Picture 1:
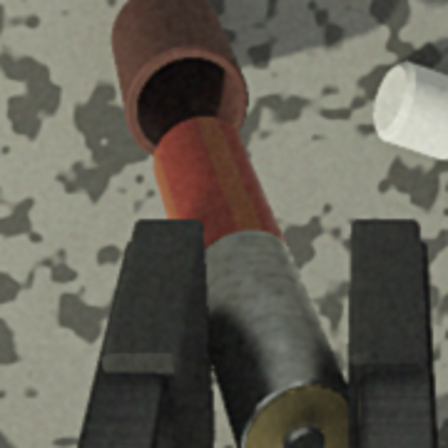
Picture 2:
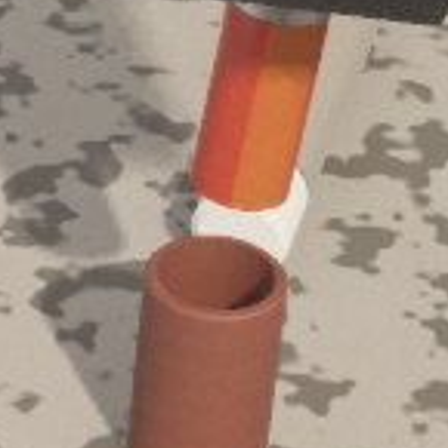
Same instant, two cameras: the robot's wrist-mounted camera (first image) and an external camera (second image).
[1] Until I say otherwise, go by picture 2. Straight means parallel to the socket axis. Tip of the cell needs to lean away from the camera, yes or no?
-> Yes
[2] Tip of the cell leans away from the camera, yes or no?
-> No
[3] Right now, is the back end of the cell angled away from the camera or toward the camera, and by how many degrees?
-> Away from the camera, 5.0 degrees
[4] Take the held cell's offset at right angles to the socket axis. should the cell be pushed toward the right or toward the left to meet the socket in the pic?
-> toward the left
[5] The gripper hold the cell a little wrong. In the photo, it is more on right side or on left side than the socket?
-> Right side
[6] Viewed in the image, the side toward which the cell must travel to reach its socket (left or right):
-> Left
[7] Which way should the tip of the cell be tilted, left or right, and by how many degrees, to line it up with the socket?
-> Right, 5.2 degrees
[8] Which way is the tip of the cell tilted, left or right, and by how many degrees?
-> Left, 5.2 degrees
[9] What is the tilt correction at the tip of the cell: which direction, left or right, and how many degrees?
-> Right, 5.2°
